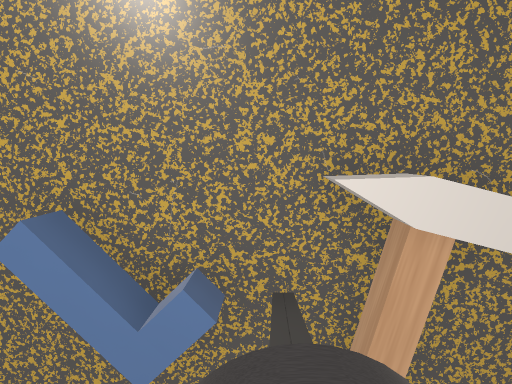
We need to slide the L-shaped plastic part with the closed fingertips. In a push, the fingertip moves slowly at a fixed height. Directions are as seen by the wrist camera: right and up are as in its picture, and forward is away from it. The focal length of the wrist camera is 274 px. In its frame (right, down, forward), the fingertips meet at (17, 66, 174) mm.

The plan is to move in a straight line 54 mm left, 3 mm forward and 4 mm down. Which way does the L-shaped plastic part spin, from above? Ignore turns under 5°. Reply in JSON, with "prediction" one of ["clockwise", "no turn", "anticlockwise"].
{"prediction": "no turn"}
